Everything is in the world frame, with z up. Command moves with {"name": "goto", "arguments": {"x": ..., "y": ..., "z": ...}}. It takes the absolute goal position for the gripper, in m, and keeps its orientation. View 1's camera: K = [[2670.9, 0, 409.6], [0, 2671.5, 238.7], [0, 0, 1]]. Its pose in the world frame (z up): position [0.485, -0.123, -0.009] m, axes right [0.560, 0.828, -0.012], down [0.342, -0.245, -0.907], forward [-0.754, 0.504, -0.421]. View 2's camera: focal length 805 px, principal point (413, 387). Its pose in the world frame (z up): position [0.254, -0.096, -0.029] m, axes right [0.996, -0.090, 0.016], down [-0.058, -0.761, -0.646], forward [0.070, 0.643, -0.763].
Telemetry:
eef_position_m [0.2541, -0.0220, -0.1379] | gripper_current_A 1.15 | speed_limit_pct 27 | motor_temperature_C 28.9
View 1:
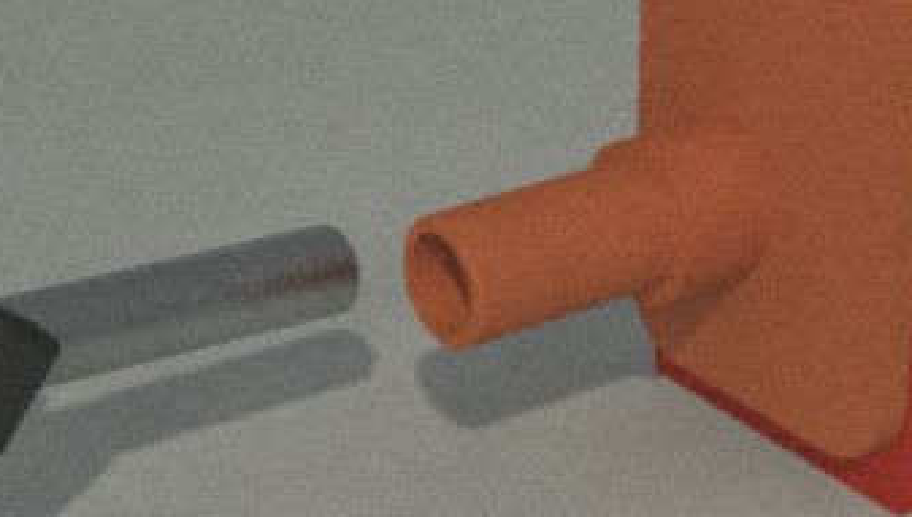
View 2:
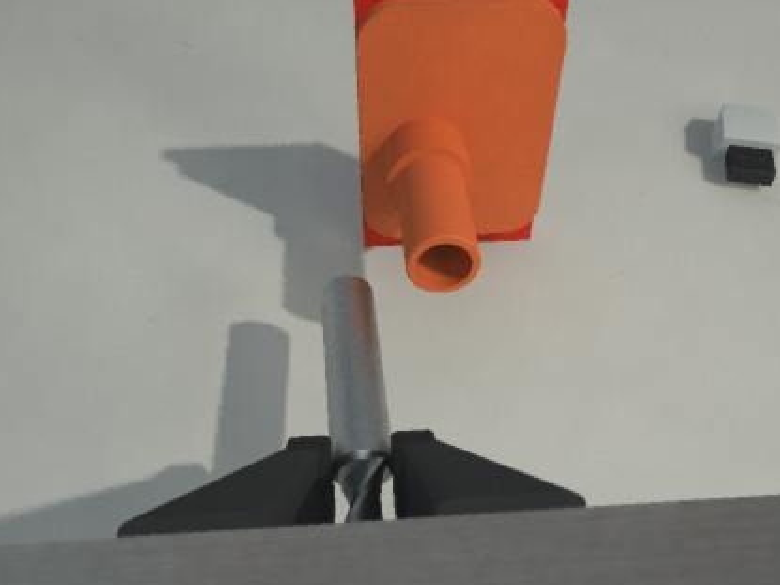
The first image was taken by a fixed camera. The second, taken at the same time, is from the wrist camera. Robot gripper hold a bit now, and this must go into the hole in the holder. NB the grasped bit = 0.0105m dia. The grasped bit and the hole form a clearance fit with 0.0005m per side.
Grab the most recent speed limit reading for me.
27%

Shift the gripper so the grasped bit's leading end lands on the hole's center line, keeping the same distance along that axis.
{"name": "goto", "arguments": {"x": 0.2734, "y": -0.0220, "z": -0.1325}}
